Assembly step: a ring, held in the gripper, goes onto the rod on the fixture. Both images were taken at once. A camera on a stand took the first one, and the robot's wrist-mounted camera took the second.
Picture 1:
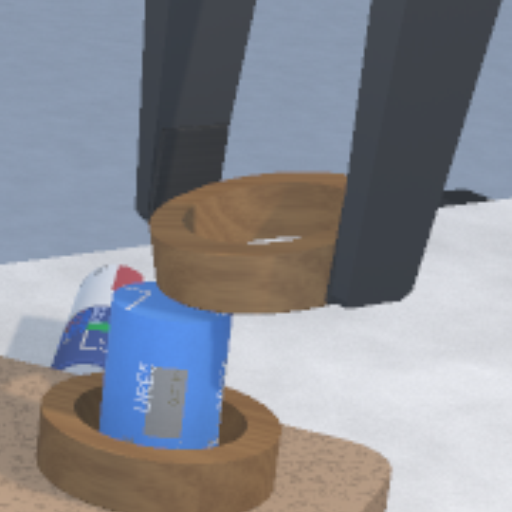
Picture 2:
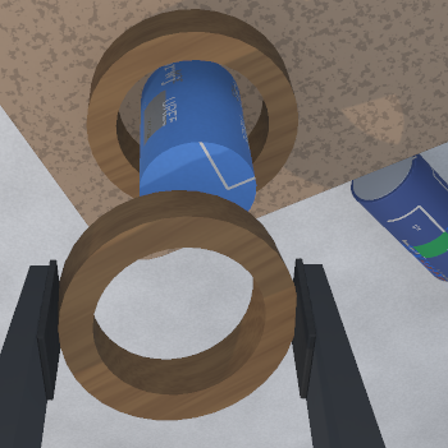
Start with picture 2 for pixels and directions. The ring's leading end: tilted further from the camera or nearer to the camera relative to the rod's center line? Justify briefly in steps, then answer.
If it were straight, the ring would be seen about 43° from end-on
It's seen about 33° from end-on
Its tail end leans 43 - 33 = 10° nearer to the camera, so its leading end points further from the camera
Answer: Further

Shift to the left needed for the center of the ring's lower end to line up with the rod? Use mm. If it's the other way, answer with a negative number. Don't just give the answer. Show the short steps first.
Leading end at (172, 291), rod at (197, 191)
Gap along the axis ≈ 4.7 mm
Pushed straight on, it lands at (172, 274)
Its miss has a component of 30.3 px to the left
Scale that way ≈ 5.42 px/mm
Offset = 30.3 / 5.42 = 5.6 mm
Answer: -5.6

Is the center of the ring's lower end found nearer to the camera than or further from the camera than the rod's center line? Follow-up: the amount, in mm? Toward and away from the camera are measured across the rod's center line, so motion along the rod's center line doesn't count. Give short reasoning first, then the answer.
Picture 2: leading end at (172, 291), rod at (197, 191)
Picture 1: leading end at (276, 268), rod at (172, 301)
Let g be the gap along the axis, d the offset away from picture 2's camera, and s the offset to the right in picture 2
s ≈ -5.6 mm
In picture 2 it looks 18.3 mm out along the axis: 0.59 g + 0.8 d + 0.03 s = 18.3
In picture 1 it looks 7.8 mm out along the axis: 0.95 g + 0.24 d + 0.22 s = 7.8
Solving: g = 4.5 mm, d = 19.8 mm
Answer: Further, 19.8 mm

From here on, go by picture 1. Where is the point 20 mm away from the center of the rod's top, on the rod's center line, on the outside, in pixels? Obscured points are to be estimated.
(184, 191)

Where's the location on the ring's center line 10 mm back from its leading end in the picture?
(270, 215)

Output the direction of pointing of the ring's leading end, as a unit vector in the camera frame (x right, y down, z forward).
[0.16, 0.93, 0.32]

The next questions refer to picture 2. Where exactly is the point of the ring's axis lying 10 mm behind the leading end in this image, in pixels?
(179, 322)

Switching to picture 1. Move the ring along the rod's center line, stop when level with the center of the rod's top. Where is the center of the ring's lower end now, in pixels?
(273, 293)
